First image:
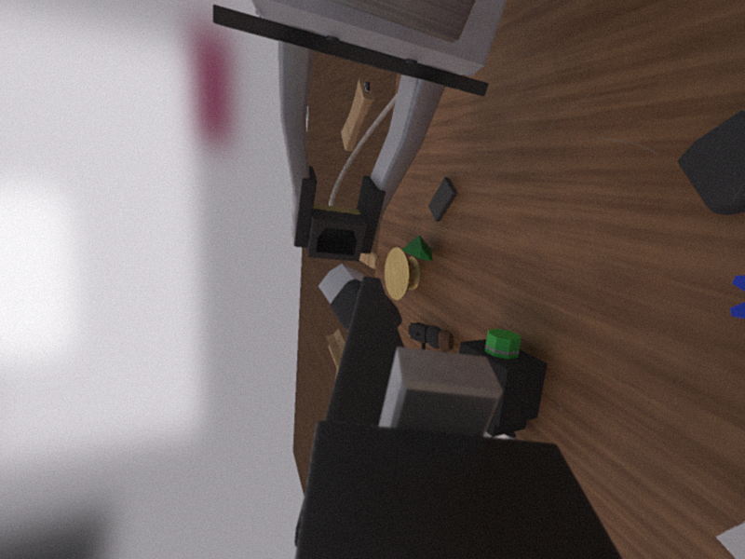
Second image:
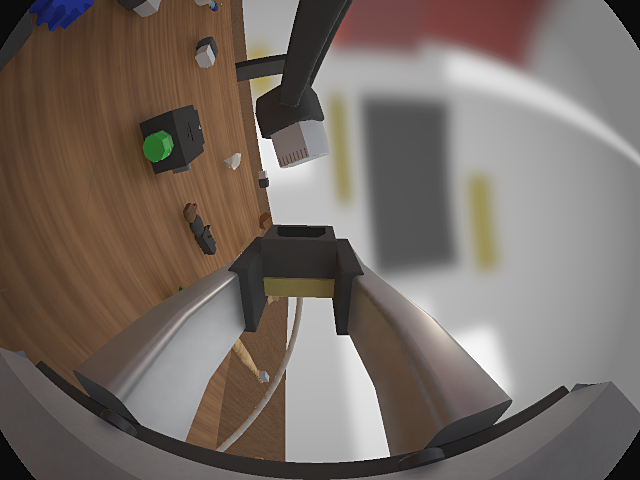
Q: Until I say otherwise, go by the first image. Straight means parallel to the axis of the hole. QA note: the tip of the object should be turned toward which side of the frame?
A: Right

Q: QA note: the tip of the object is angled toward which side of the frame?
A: Left

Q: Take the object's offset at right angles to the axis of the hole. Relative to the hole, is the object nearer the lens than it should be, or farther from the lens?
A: Farther

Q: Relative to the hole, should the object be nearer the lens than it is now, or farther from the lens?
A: Nearer

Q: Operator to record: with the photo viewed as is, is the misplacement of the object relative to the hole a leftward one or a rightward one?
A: Leftward

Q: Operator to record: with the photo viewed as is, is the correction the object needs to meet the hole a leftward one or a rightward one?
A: Rightward

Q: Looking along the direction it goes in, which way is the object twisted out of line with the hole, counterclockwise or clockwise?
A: It's twisted 28° clockwise out of line.

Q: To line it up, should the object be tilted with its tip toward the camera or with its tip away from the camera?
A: Tilt it 12° with its tip away from the camera.

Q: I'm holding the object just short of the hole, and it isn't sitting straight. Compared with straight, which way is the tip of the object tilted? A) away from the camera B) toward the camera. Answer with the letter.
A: B
